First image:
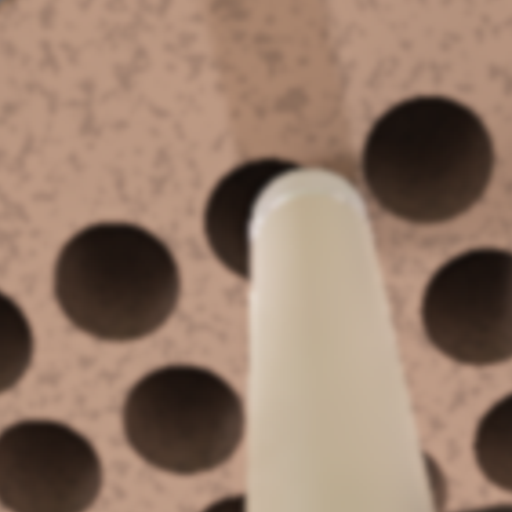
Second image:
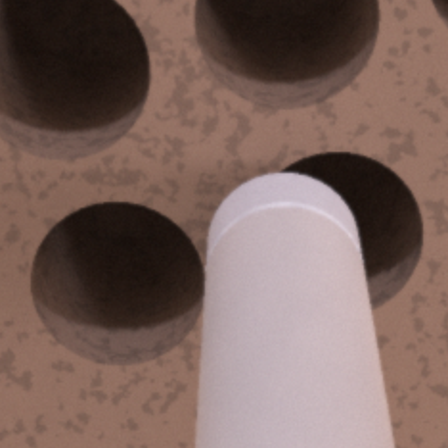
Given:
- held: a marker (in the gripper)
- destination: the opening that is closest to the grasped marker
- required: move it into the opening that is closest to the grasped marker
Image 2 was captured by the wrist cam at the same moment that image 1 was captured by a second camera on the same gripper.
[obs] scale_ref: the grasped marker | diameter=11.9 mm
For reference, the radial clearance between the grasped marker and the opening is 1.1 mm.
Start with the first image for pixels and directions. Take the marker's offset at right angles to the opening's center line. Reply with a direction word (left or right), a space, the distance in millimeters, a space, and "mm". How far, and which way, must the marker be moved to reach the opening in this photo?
left 4 mm
